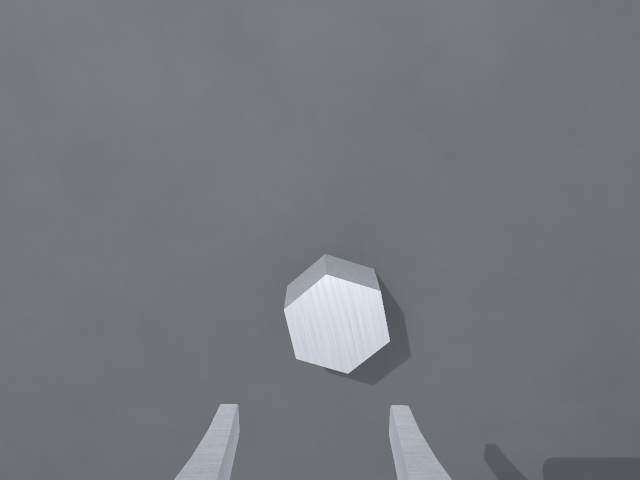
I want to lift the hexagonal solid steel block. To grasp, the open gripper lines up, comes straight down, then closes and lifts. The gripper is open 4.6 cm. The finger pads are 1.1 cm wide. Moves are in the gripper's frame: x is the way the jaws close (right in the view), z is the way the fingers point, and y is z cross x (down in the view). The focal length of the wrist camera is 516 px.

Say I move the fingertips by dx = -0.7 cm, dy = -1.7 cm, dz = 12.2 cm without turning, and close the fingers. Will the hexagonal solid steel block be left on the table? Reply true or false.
true

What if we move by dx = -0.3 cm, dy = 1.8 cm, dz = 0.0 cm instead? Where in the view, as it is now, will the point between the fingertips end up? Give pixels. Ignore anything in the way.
[303, 465]

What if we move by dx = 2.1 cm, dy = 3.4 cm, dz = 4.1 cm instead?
[366, 426]

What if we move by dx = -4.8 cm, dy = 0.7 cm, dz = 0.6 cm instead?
[165, 425]

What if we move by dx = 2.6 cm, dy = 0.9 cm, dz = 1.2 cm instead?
[393, 418]
